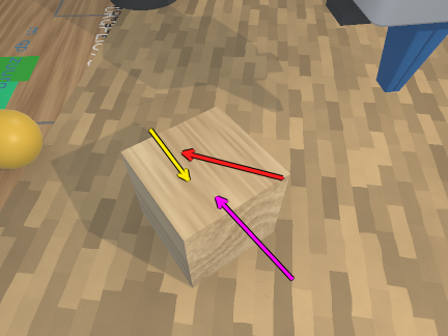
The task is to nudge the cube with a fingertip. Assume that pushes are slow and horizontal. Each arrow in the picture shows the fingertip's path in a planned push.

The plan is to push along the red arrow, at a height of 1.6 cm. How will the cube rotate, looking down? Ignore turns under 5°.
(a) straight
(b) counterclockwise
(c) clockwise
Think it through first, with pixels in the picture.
The push goes from (282, 178) to (183, 152).
In the picture, it goes mostly left.
The center of mass is at (205, 196). Projected to the push's height, it's at (206, 209).
The push's line passes above the center of mass.
Pushing left, above the center of mass, turns it counterclockwise.
Answer: b
